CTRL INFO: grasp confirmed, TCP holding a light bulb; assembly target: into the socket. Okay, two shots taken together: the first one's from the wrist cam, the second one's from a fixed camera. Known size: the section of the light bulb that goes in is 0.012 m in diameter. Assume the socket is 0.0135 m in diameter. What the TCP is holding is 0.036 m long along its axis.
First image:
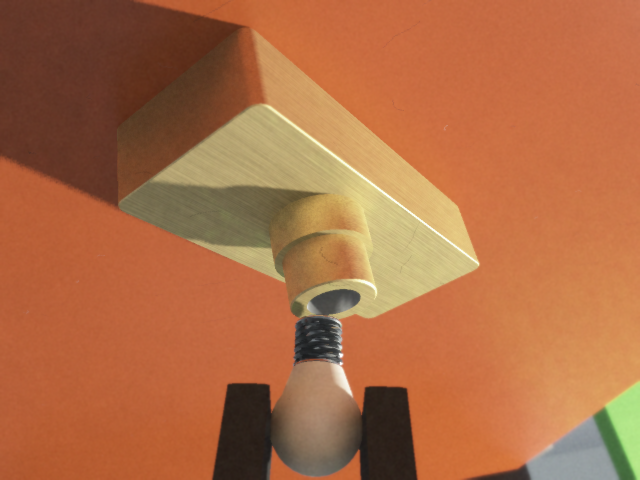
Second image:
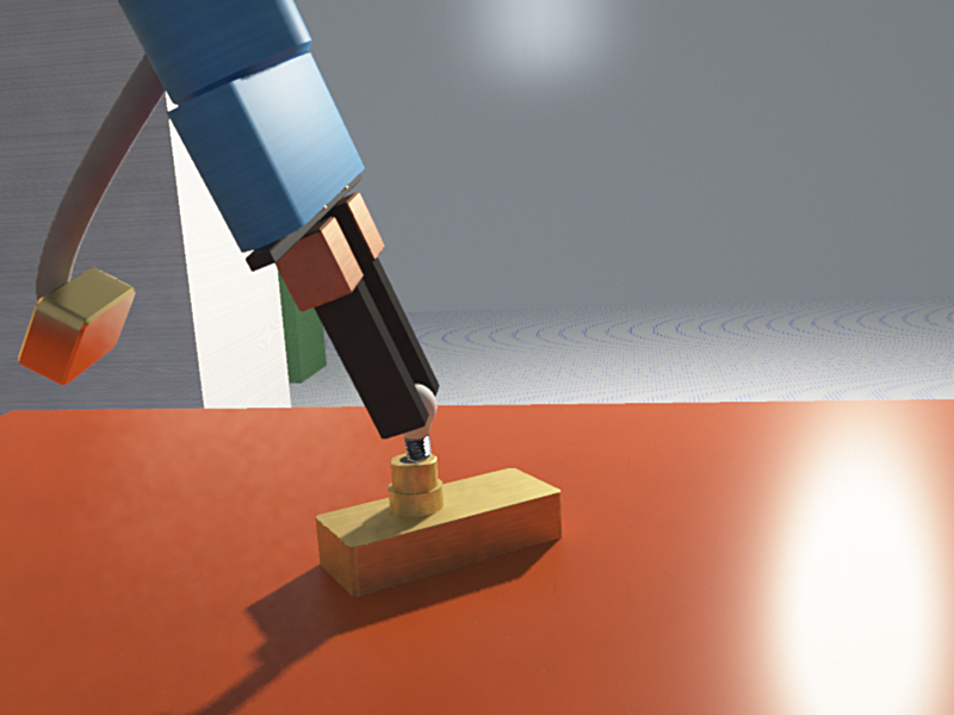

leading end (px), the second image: (419, 455)
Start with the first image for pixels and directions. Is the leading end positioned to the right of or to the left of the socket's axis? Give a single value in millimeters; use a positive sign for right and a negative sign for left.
-5
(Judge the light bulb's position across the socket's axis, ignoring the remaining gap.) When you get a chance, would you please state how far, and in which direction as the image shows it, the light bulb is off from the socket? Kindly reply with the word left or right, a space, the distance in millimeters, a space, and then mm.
left 5 mm
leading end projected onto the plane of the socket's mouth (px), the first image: (316, 312)
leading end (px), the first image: (318, 323)
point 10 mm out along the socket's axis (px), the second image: (411, 438)
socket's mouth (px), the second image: (413, 459)
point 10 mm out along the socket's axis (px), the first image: (342, 339)
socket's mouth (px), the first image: (333, 302)
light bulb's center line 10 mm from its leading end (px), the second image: (416, 436)
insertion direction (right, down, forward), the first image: [-0.18, -0.83, 0.52]
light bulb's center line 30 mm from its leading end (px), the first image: (315, 448)
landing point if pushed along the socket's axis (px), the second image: (419, 462)
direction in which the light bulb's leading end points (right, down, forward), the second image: [0.07, 0.91, 0.40]
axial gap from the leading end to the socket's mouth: 3 mm
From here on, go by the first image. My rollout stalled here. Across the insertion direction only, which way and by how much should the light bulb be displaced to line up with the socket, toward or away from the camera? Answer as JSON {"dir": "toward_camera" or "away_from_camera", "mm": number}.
{"dir": "toward_camera", "mm": 3}
